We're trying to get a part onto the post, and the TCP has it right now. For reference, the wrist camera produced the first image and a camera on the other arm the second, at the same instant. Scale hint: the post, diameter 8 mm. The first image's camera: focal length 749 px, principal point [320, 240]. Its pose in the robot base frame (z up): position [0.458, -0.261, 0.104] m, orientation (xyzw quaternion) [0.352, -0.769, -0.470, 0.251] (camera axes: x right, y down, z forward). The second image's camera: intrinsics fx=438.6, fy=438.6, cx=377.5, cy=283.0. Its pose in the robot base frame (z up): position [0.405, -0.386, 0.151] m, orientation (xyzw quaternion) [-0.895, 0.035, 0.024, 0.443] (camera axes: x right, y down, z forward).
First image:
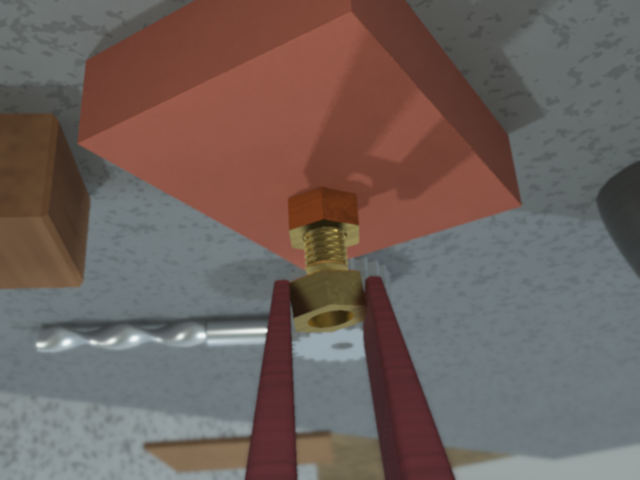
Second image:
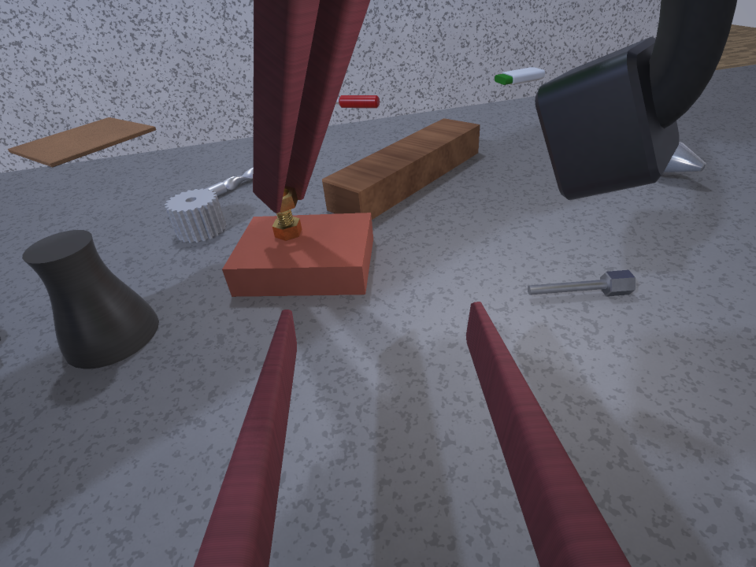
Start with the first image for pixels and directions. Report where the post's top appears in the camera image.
[327, 271]
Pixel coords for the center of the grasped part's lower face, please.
[324, 283]
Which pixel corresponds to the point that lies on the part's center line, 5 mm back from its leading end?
[329, 309]
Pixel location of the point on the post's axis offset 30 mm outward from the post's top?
[337, 438]
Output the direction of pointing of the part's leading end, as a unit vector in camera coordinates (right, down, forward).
[-0.17, -0.89, 0.43]
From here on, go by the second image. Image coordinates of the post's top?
[283, 210]
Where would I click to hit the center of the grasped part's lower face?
[284, 205]
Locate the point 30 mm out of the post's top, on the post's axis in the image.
[269, 152]
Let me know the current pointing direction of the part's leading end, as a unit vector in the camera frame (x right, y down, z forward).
[0.14, 0.73, 0.67]
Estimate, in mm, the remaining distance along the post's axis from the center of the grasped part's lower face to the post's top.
2.8 mm
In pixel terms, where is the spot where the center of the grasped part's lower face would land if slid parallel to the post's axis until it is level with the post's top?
[285, 210]
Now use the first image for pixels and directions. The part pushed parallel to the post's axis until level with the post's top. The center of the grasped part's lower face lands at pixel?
[323, 269]
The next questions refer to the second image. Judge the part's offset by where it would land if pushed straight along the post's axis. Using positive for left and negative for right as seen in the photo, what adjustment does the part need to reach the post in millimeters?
+1.2 mm
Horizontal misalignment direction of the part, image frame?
right
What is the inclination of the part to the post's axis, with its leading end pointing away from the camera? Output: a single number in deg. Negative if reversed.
+4.0
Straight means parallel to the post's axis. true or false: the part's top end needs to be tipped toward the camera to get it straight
false
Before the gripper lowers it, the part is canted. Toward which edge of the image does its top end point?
Left
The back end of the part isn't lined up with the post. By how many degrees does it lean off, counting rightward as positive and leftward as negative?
-5.0°
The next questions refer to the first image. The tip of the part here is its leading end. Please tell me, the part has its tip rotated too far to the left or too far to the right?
Too far to the left.
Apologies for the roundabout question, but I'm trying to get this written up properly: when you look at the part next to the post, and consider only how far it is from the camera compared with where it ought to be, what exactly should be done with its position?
Move it farther from the camera
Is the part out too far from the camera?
No
